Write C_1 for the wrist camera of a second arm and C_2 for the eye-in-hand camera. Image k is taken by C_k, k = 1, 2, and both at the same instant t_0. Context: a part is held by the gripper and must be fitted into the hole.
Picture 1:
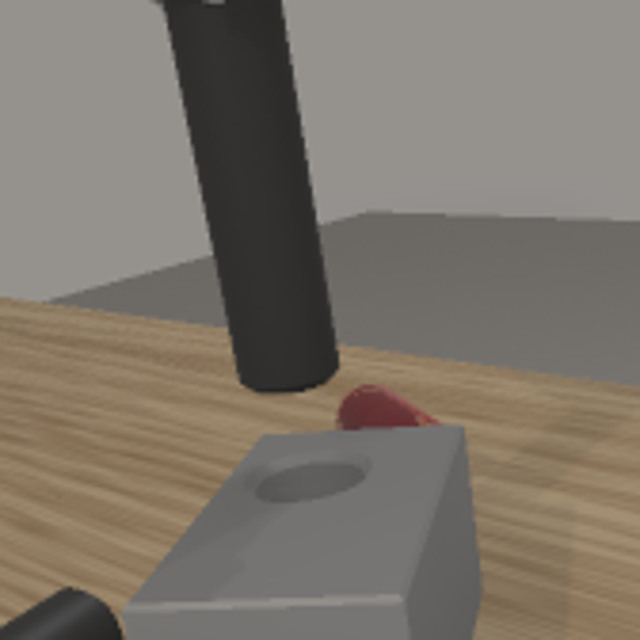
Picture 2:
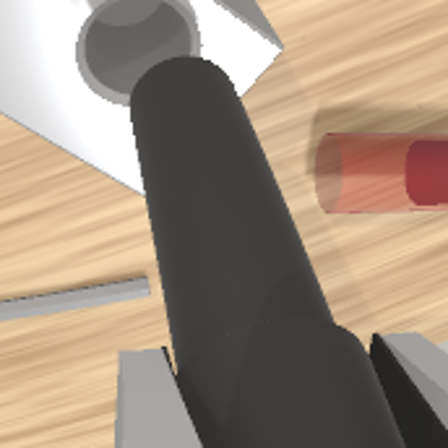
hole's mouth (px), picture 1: (308, 474)
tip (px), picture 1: (291, 381)
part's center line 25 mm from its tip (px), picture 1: (269, 260)
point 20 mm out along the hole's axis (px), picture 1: (292, 383)
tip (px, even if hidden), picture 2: (181, 100)
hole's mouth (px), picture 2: (139, 51)
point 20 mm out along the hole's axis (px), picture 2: (150, 96)
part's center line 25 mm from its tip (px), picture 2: (204, 172)
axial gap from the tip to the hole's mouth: 18 mm
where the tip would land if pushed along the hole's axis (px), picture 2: (168, 58)
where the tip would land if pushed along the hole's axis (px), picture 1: (306, 463)
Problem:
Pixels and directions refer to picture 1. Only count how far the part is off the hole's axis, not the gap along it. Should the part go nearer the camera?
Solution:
Yes
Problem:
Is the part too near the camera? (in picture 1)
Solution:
No
